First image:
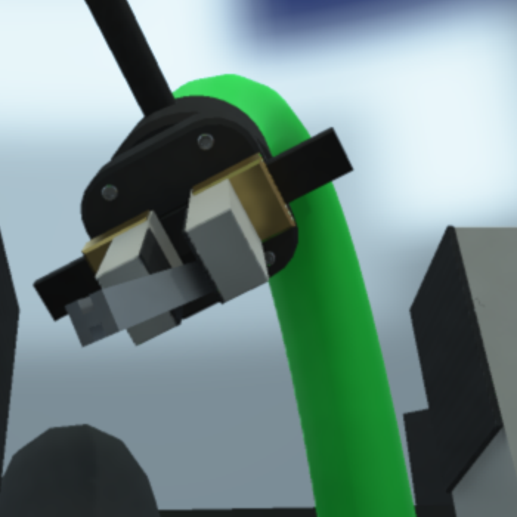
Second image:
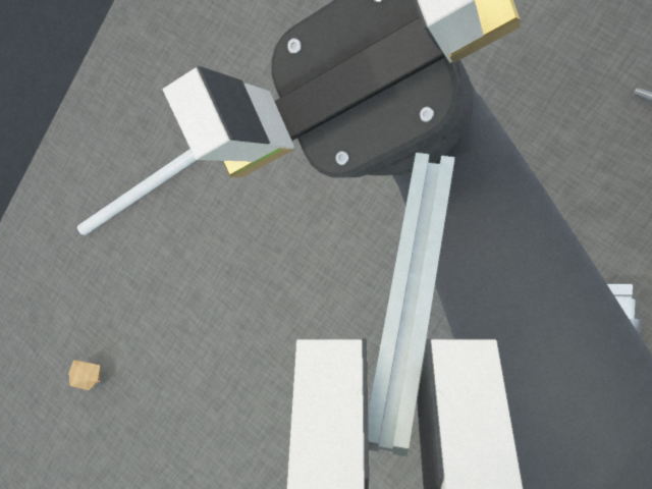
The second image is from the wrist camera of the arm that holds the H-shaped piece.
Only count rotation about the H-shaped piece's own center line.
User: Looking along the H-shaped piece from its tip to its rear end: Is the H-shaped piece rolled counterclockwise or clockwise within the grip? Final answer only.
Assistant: Clockwise

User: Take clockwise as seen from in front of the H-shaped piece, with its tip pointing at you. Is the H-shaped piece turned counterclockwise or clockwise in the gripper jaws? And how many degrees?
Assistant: Clockwise, 3°

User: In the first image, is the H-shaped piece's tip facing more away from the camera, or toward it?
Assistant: Toward
